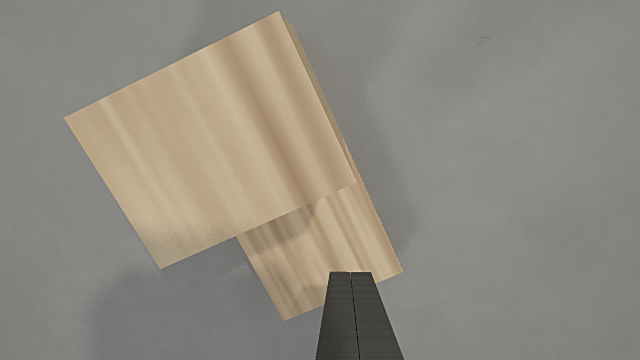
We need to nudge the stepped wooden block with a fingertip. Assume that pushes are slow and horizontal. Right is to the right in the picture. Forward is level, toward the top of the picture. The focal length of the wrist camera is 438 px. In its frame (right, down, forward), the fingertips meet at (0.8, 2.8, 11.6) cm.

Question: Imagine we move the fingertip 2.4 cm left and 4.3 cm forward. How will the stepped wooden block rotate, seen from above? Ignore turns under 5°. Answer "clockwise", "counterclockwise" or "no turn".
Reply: counterclockwise

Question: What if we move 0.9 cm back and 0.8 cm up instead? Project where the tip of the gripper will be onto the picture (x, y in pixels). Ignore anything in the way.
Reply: (350, 336)
